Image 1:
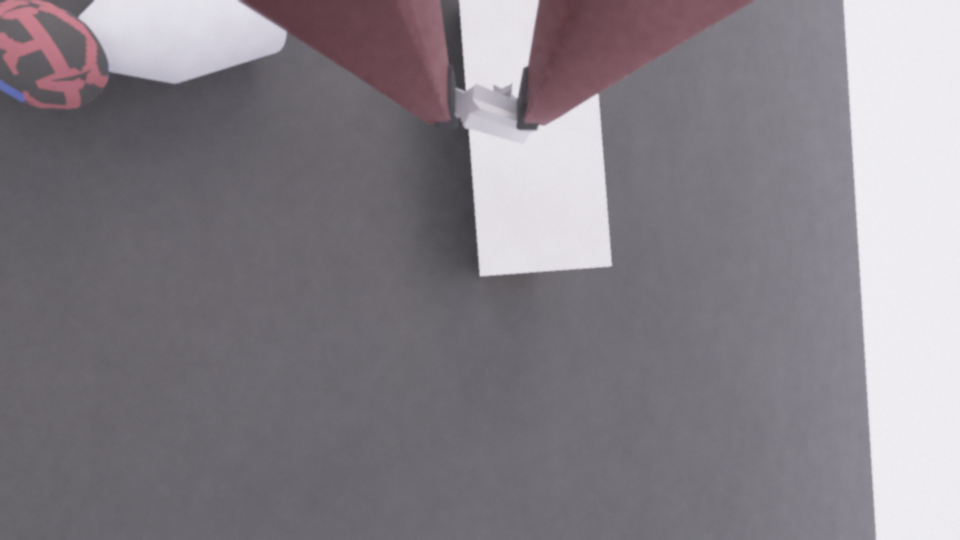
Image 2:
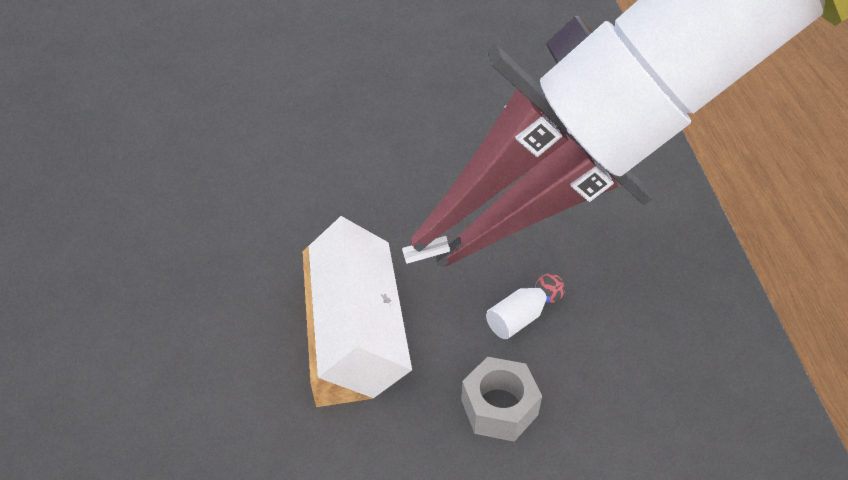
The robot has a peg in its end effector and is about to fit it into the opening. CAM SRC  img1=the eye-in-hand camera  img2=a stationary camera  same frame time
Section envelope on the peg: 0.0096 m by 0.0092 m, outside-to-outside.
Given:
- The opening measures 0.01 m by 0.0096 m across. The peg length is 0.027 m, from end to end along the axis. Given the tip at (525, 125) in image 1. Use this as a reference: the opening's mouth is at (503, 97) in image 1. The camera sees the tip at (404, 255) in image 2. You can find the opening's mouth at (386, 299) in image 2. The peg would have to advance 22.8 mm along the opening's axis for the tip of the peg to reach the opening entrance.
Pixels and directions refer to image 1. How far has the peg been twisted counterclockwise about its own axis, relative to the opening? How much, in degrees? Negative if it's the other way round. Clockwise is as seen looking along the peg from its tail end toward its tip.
-7
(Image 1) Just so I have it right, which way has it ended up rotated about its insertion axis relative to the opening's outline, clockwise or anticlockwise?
Clockwise
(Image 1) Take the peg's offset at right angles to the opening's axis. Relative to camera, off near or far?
Near
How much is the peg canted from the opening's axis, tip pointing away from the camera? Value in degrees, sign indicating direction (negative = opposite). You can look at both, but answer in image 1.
11
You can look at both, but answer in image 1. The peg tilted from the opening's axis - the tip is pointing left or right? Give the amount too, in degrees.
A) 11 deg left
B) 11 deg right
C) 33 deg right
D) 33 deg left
C
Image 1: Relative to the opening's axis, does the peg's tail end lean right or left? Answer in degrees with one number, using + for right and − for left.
-33
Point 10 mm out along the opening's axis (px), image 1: (504, 85)
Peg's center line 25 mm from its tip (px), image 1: (470, 106)
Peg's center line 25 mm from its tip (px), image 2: (444, 244)
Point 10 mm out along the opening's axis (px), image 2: (397, 289)
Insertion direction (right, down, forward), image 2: [-0.70, 0.58, 0.42]
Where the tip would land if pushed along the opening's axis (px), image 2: (378, 277)
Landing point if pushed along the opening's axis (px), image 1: (519, 147)
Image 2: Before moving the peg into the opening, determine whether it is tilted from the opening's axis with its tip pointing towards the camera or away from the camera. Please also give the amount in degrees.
Towards, 25 deg
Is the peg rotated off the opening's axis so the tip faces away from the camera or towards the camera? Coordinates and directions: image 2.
Towards
